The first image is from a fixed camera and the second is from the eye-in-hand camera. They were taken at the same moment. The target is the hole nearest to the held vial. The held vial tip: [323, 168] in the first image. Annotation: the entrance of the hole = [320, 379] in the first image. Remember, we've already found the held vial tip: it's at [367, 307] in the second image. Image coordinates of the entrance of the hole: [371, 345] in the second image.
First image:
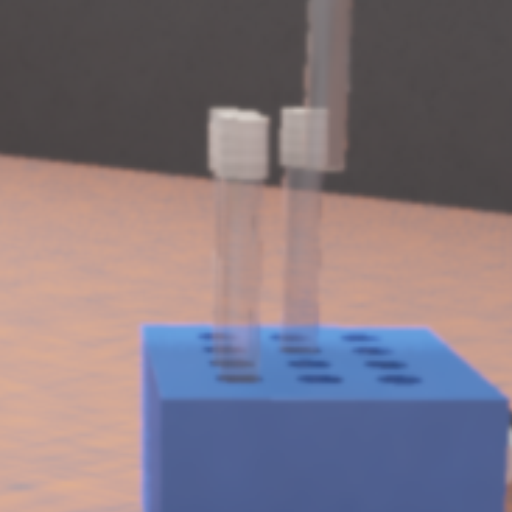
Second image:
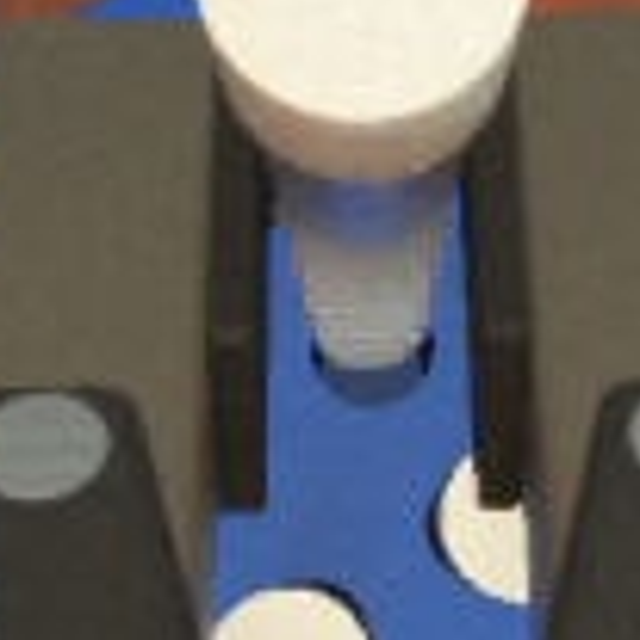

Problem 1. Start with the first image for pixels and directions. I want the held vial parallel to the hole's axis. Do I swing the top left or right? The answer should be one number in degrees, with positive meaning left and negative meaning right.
1.1
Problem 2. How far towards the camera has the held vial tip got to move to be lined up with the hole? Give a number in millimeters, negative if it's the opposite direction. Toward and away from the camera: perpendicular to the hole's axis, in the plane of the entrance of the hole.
1
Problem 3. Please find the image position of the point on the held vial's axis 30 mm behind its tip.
[330, 11]
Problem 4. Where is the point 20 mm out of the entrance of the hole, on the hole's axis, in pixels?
[322, 281]
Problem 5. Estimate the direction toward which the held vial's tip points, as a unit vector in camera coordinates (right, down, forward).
[-0.06, 0.95, 0.30]
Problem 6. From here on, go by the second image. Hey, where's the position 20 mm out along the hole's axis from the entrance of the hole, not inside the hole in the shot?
[371, 324]
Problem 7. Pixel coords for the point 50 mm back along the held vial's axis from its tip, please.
[365, 185]
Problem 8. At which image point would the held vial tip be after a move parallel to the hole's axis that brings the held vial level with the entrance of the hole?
[368, 354]
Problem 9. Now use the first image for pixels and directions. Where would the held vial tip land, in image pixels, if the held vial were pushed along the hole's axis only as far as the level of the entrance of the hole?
[317, 378]
